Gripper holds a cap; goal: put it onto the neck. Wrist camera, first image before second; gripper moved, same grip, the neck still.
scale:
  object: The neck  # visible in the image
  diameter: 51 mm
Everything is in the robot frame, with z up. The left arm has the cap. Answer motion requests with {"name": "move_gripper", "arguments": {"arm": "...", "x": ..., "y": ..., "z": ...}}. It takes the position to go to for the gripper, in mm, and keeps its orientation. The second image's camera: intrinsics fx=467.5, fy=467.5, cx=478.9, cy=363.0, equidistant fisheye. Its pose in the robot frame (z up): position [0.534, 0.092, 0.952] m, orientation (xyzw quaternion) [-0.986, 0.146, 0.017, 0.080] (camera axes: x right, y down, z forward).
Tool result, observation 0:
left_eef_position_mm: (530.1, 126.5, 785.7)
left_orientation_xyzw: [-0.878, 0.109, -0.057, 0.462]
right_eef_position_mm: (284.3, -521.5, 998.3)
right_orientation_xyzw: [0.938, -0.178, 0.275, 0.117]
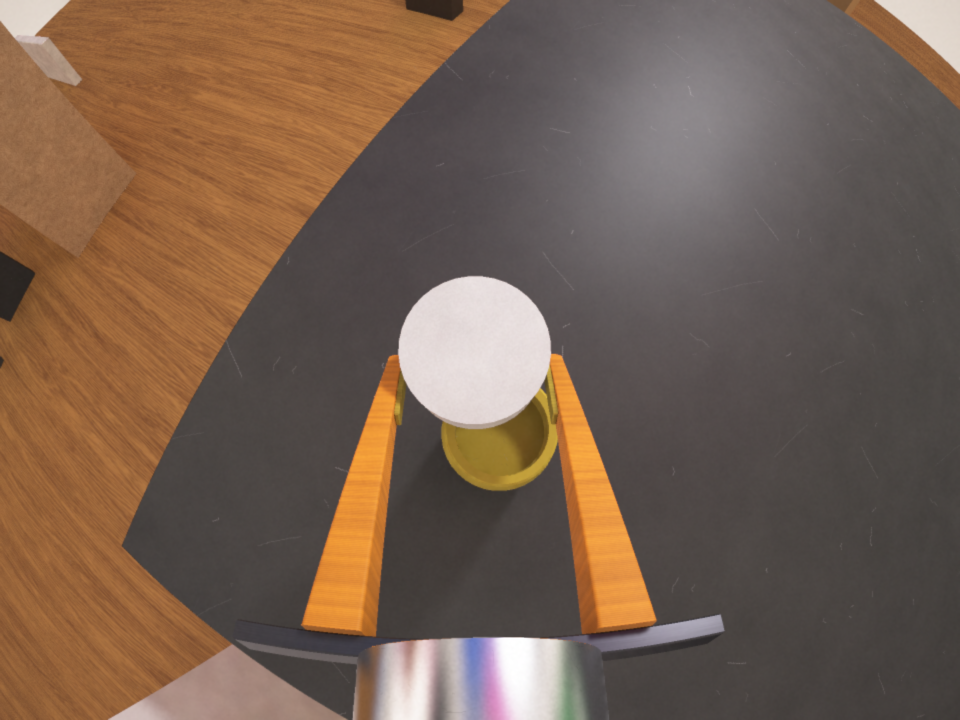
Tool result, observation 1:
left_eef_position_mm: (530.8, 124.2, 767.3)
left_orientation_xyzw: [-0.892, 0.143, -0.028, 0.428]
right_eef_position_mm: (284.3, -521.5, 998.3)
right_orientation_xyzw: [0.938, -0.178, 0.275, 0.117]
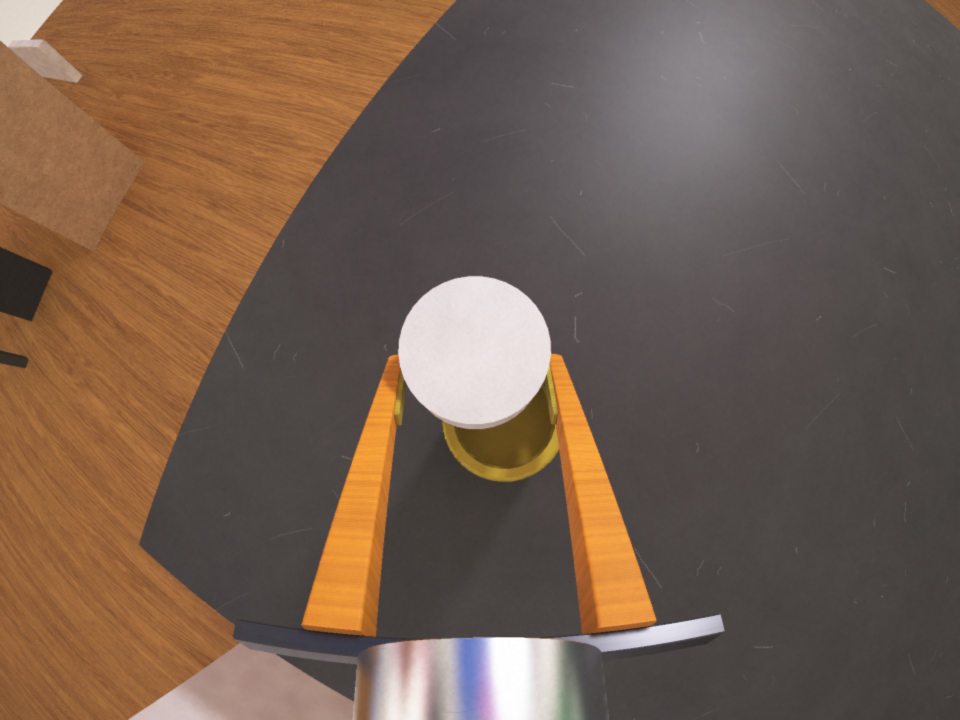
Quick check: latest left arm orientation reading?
[-0.892, 0.143, -0.028, 0.428]
